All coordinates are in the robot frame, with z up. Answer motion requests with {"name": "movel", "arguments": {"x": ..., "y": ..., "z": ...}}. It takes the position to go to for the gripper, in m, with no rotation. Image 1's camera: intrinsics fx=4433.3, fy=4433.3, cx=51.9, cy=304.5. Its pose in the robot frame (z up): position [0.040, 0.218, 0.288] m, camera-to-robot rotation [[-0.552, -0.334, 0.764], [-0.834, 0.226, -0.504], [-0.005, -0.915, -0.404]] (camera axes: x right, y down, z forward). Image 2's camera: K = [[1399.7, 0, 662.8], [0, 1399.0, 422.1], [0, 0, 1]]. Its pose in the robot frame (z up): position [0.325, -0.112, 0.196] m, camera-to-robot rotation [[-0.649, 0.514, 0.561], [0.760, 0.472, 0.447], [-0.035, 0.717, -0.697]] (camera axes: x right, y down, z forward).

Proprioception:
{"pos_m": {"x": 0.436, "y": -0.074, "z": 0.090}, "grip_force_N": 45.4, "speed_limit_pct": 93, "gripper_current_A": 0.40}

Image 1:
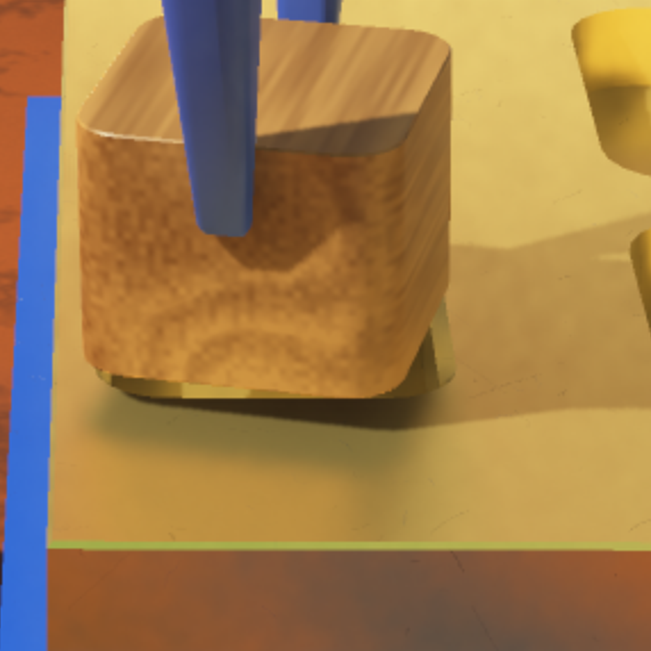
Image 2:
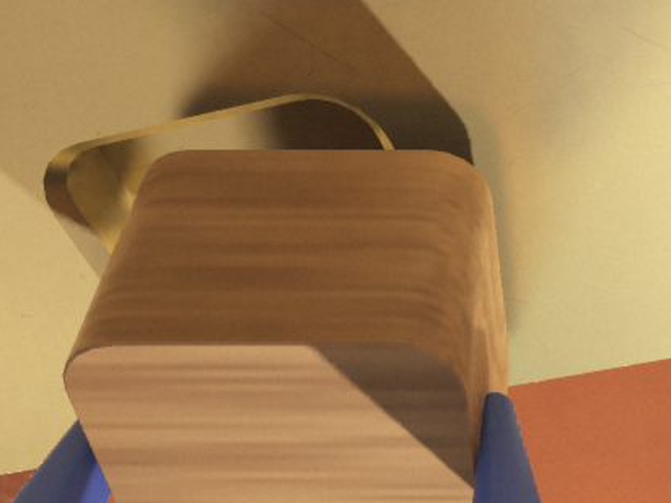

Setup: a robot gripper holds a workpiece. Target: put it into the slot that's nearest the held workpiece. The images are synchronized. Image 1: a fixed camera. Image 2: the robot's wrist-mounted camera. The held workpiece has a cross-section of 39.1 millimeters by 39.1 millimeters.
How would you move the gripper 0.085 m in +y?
{"name": "movel", "arguments": {"x": 0.436, "y": 0.011, "z": 0.090}}
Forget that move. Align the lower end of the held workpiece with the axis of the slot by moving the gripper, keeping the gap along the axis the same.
{"name": "movel", "arguments": {"x": 0.444, "y": -0.080, "z": 0.090}}
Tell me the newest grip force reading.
45.4 N
